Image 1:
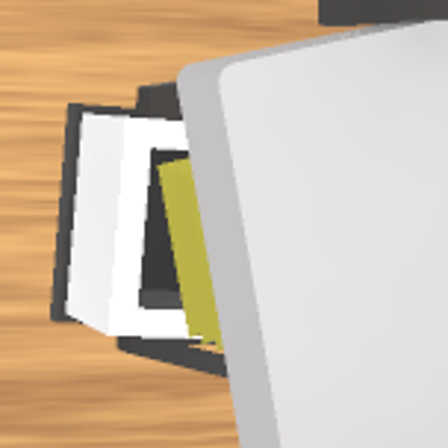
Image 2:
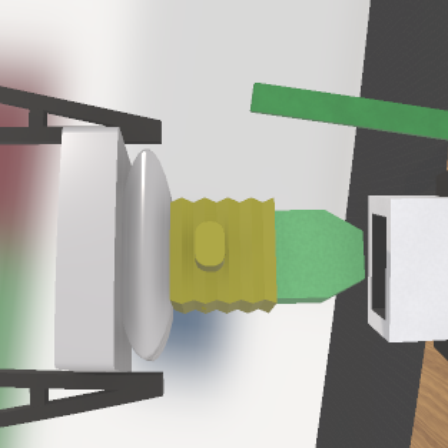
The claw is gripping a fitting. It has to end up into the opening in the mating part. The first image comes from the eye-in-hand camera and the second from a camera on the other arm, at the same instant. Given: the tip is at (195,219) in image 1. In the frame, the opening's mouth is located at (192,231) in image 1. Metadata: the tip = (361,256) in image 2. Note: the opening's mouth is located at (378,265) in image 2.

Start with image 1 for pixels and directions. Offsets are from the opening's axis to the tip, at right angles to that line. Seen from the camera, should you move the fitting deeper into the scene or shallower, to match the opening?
Deeper
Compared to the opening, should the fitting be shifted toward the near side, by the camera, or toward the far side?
Toward the far side, 1.5 mm.
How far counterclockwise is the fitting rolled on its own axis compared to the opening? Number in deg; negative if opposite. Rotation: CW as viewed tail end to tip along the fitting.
16
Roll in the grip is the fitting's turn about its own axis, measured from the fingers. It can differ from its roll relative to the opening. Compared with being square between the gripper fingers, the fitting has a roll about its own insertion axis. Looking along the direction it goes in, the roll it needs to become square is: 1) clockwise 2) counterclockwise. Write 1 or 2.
1
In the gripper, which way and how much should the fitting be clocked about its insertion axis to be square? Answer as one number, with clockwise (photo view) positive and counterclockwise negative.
11°
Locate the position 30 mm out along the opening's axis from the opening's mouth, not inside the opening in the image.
(275,252)
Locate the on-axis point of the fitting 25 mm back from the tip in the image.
(264,236)
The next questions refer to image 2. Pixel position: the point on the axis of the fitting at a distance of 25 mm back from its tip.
(252,258)
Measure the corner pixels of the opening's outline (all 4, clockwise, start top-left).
(372,214), (386,218), (385,318), (371,308)
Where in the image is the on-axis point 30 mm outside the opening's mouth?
(248,267)
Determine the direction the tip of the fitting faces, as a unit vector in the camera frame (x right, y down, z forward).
[0.99, 0.00, 0.10]
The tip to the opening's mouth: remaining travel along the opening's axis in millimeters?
3.9 mm
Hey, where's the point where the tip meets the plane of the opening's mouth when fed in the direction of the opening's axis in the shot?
(377,256)
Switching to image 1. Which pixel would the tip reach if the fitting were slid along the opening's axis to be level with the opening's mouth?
(185,217)
